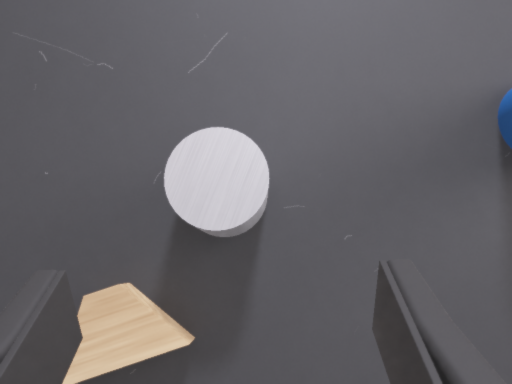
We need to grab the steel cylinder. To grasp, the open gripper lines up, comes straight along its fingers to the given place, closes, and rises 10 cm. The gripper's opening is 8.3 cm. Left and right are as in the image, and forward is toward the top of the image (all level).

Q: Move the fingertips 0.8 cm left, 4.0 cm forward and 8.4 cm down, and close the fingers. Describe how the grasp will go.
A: It's held firmly, and lifts cleanly.
